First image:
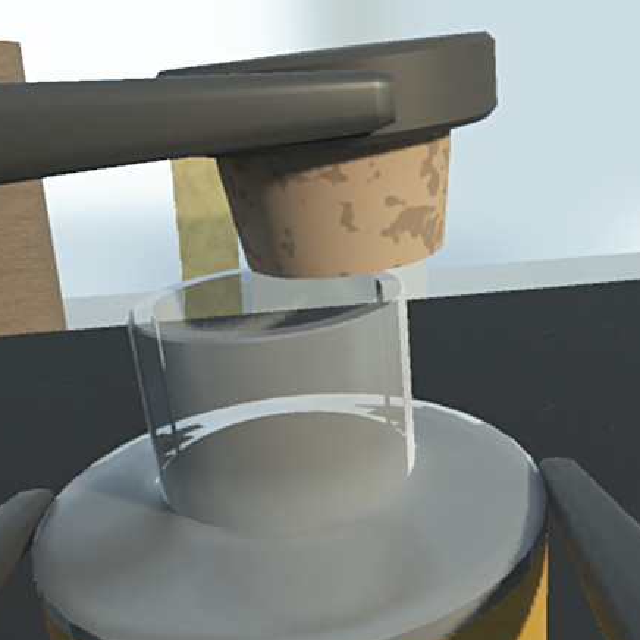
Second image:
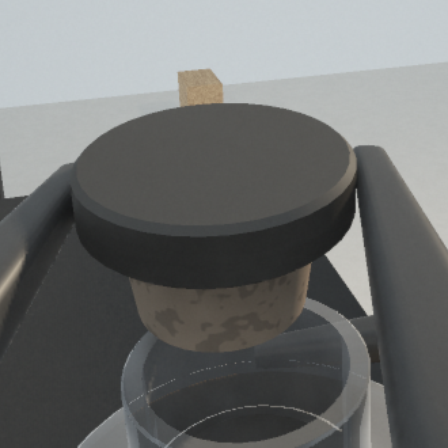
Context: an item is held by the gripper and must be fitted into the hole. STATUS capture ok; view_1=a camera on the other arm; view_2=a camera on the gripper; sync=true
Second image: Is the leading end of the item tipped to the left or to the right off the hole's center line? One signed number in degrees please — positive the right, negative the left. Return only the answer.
-1
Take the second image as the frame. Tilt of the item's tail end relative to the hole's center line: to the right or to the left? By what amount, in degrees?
1° right
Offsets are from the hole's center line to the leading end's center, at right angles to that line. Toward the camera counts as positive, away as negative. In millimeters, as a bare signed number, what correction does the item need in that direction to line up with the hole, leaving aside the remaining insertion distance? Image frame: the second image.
11
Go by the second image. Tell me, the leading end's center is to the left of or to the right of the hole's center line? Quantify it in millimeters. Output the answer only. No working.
3 mm left
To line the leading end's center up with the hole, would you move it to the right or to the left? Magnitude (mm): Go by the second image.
3 mm right
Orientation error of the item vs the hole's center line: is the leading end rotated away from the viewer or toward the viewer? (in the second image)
Away
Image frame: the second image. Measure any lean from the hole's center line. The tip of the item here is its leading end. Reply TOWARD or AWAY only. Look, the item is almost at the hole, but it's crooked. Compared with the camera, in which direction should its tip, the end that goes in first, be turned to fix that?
TOWARD
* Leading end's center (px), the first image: (345, 250)
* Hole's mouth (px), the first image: (267, 295)
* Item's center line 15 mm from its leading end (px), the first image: (332, 137)
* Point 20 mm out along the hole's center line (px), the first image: (247, 142)
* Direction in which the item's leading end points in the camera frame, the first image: [0.11, 0.91, 0.41]
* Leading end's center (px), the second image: (222, 294)
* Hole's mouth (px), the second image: (246, 361)
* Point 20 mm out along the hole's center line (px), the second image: (238, 246)
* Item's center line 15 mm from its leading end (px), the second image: (218, 214)
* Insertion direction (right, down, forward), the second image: [0.03, 0.94, 0.33]
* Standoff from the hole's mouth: 4 mm
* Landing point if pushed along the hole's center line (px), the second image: (224, 317)
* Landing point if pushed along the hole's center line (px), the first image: (348, 281)
